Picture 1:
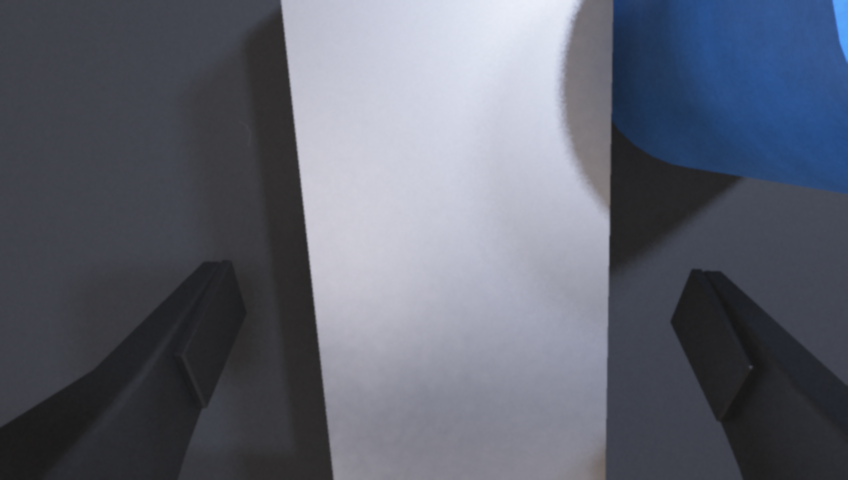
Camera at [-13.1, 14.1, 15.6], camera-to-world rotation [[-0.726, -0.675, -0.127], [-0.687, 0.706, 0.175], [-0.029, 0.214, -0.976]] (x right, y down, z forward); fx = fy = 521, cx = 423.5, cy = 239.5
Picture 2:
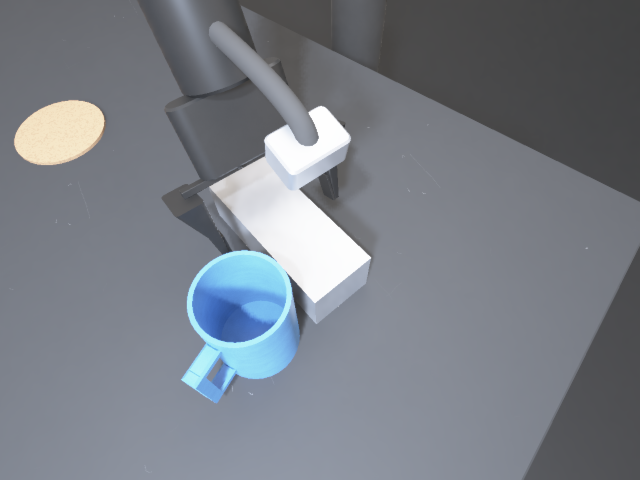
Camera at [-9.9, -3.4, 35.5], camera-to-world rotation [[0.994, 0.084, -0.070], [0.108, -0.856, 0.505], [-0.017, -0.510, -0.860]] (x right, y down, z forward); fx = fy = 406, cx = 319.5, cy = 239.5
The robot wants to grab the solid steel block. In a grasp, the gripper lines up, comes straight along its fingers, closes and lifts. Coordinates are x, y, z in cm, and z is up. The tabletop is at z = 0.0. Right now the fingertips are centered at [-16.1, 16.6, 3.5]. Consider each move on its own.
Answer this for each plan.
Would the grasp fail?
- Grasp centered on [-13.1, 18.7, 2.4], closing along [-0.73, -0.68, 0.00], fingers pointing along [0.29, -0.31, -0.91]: Yes
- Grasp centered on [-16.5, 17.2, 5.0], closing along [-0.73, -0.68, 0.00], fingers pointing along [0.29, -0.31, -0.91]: Yes
